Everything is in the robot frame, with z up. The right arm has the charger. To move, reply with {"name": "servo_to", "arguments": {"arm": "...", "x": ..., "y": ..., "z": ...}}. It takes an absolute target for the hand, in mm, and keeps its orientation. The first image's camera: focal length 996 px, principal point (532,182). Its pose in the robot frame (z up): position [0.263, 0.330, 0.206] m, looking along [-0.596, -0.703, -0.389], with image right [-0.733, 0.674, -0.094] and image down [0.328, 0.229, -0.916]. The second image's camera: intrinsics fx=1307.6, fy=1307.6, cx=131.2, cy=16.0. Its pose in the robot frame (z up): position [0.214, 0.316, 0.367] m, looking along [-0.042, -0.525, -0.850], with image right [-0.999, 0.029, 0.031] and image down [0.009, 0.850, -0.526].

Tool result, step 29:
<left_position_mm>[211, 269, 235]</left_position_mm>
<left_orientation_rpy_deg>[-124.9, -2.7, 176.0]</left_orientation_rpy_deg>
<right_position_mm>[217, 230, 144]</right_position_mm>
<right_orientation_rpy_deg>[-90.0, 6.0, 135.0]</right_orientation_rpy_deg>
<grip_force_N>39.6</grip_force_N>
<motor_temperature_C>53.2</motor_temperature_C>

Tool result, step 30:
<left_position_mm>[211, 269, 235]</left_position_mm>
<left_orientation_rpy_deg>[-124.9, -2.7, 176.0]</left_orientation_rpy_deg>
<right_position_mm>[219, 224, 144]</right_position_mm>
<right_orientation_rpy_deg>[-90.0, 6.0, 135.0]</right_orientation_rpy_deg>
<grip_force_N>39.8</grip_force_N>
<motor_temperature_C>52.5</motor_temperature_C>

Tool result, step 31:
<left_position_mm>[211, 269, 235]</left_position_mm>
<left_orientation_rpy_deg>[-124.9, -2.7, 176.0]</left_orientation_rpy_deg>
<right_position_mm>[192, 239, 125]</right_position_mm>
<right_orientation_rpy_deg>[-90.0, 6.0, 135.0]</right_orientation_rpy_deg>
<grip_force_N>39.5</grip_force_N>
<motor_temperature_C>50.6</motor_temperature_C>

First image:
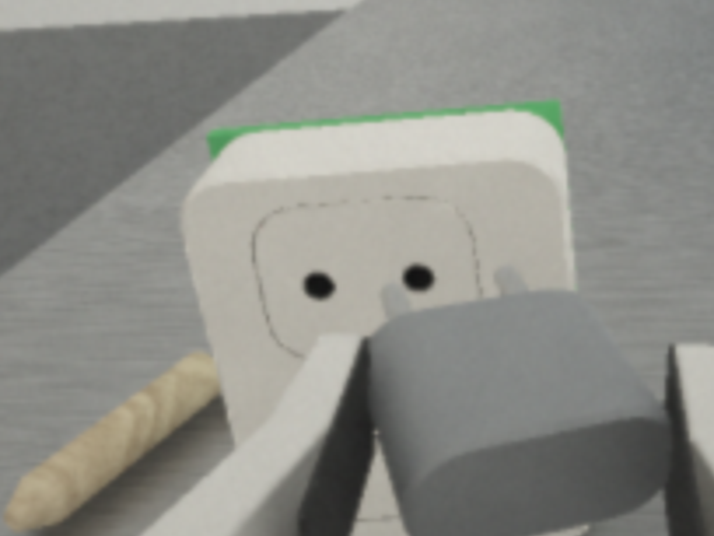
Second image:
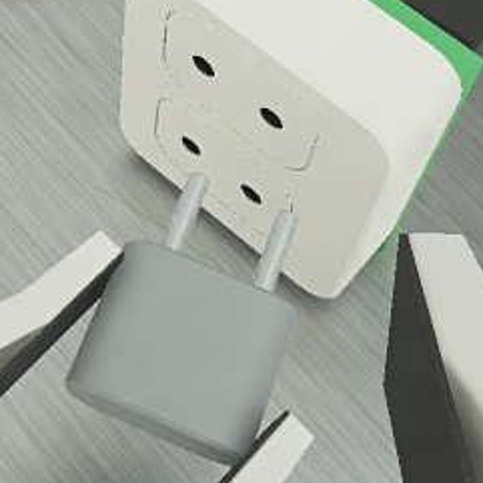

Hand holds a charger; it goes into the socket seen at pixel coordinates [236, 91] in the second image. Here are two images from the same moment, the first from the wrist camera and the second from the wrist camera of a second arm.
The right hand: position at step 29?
[217, 230, 144]
